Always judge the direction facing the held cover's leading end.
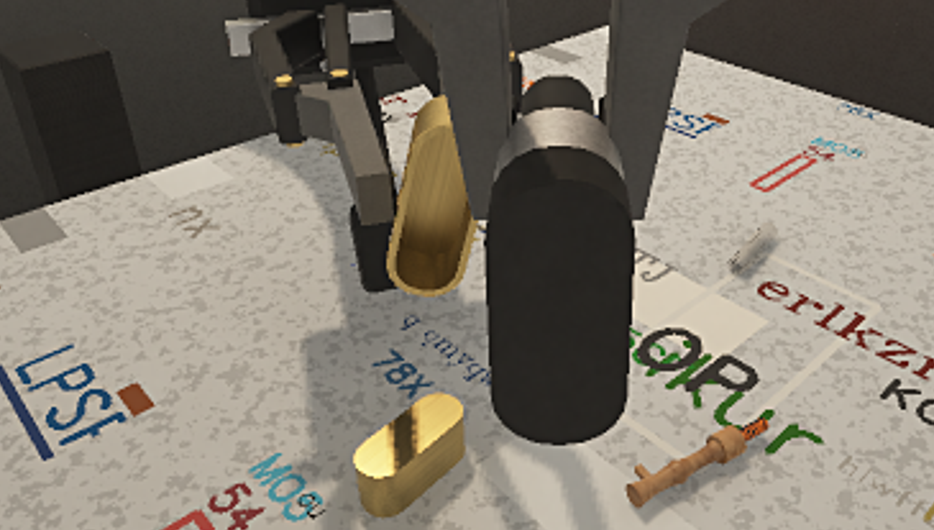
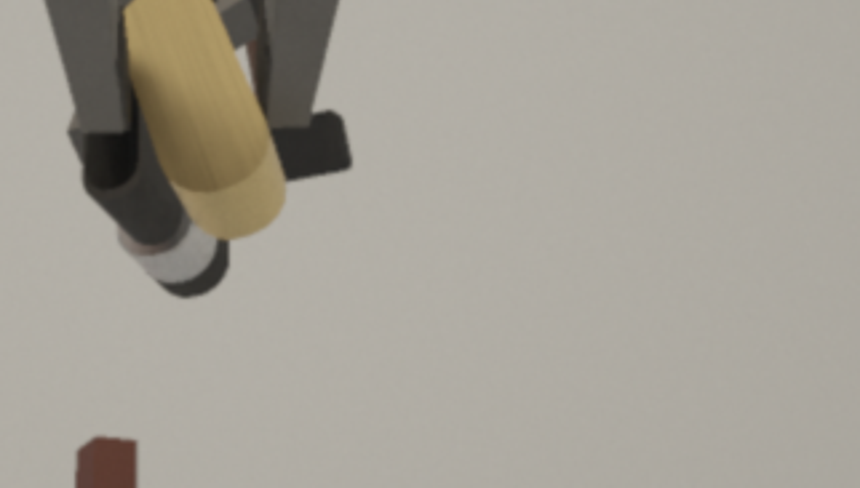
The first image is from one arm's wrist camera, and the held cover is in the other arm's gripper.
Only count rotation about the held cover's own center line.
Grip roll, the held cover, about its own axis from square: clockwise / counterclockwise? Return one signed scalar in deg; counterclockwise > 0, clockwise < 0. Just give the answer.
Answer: -16

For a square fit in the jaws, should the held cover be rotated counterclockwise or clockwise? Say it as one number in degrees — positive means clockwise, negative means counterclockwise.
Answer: -16
